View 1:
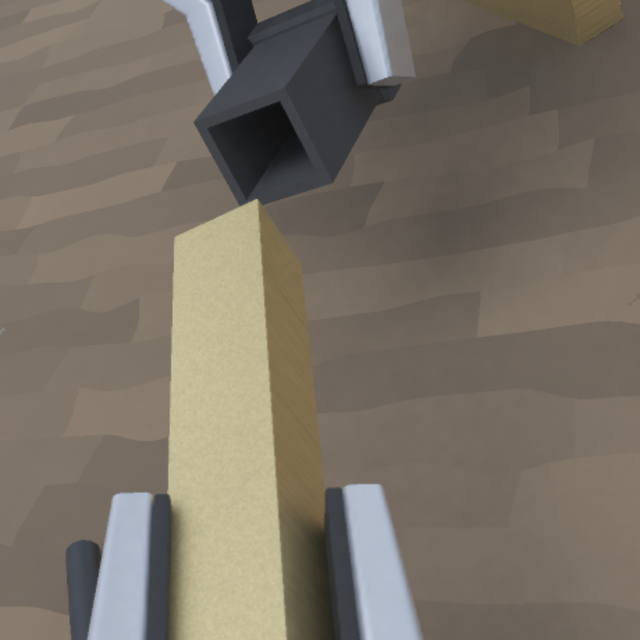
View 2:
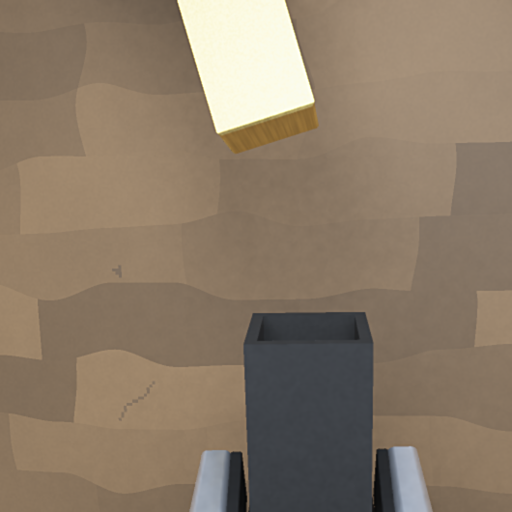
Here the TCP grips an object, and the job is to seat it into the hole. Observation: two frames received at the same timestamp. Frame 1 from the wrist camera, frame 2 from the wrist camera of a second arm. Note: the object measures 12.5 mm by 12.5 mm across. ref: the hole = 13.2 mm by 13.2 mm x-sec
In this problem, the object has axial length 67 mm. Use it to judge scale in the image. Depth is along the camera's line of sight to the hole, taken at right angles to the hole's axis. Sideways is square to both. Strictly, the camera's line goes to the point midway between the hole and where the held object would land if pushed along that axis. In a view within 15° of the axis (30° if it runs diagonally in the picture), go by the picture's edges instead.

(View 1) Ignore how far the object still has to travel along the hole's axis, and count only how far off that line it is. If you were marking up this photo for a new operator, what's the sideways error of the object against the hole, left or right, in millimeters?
Right, 5 mm
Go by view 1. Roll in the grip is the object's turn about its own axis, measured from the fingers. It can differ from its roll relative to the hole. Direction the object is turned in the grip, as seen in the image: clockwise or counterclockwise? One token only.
counterclockwise
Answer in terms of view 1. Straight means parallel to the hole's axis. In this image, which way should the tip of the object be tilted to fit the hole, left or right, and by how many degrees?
Right, 21 degrees
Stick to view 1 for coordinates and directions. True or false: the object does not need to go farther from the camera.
False
